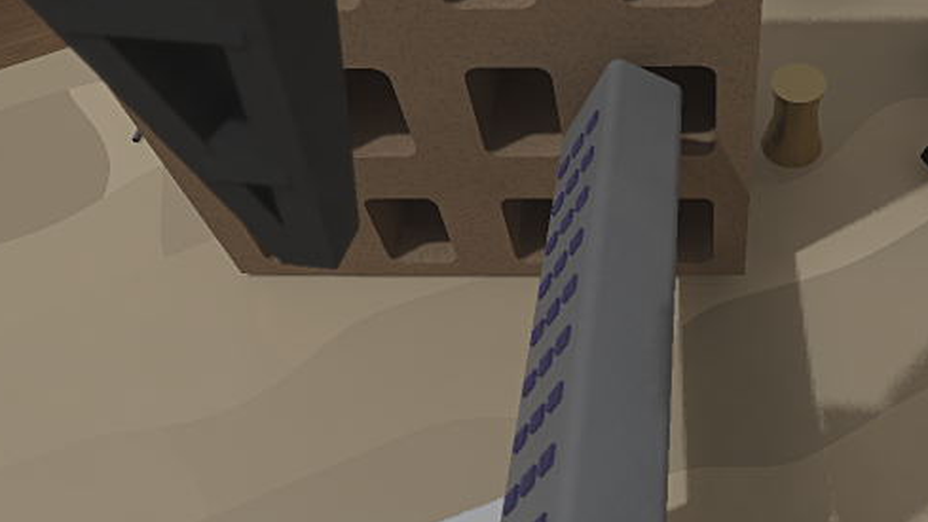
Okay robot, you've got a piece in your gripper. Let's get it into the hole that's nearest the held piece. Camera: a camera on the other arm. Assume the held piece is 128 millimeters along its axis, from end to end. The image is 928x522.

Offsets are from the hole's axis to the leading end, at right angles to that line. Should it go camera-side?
No.
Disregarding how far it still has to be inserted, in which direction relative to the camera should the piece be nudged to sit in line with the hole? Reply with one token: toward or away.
away
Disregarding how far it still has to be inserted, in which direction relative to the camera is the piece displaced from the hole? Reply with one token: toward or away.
toward
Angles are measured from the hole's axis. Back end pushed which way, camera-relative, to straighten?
Away from the camera.
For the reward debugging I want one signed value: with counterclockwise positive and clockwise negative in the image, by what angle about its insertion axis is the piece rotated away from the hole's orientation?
-30.1°
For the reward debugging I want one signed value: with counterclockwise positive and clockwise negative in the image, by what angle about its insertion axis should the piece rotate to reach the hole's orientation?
30.1°
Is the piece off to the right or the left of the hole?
It's off to the left.
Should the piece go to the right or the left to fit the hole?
It should go to the right.
